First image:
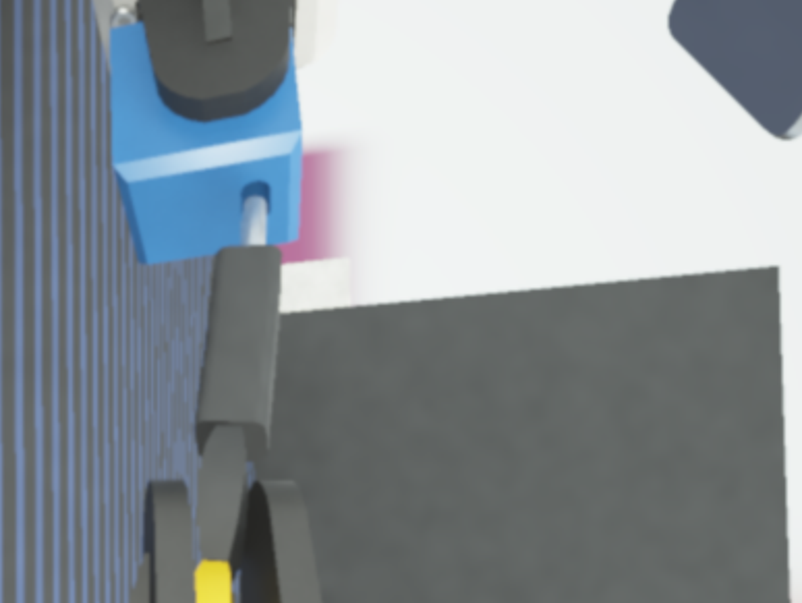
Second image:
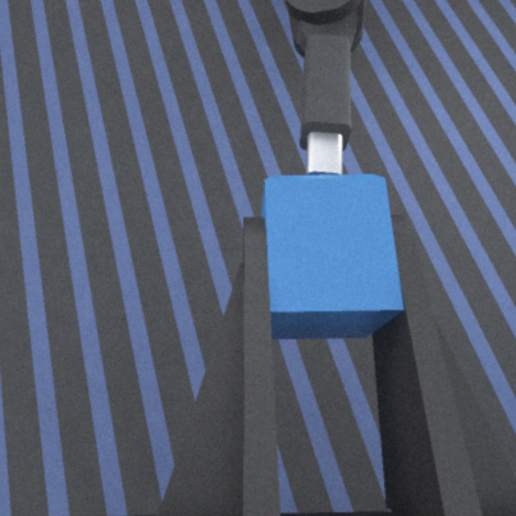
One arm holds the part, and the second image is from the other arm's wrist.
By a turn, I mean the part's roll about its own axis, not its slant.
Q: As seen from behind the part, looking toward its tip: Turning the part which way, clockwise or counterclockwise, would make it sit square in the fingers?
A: Clockwise
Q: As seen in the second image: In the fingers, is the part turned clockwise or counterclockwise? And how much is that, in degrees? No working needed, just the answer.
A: Clockwise, 13°
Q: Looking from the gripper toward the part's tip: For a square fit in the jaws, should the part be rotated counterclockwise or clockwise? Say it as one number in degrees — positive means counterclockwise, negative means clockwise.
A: -13
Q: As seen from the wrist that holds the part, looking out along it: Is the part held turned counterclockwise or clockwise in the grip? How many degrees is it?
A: Counterclockwise, 13°
